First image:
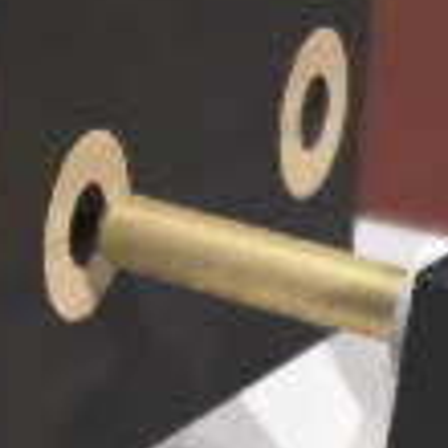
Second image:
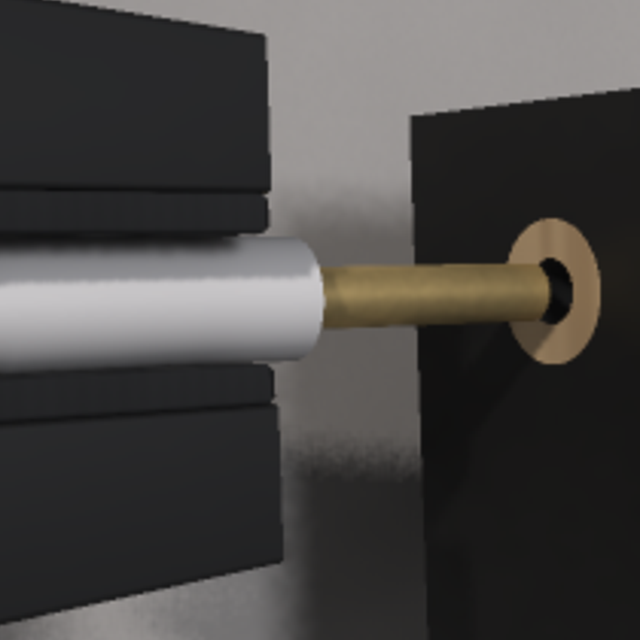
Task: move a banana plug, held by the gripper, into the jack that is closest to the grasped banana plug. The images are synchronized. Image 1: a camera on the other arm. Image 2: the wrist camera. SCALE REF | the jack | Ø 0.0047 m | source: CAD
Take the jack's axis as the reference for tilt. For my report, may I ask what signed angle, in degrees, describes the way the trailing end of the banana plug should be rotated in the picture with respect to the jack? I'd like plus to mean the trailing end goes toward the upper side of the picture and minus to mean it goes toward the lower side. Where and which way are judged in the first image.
+5°

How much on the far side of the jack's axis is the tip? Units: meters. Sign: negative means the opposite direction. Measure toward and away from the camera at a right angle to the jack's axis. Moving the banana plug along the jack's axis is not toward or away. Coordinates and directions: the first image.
0.000

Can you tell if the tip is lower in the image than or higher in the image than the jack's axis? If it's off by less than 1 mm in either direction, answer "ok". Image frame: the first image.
ok
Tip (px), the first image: [106, 226]
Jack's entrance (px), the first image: [86, 225]
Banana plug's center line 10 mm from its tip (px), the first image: [277, 273]
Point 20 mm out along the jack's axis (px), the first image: [437, 287]
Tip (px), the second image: [539, 291]
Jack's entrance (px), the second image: [551, 291]
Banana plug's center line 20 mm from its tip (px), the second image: [261, 299]
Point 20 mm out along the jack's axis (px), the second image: [292, 299]
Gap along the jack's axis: 0.001 m
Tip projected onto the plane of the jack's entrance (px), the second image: [553, 291]
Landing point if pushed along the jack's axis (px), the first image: [86, 222]
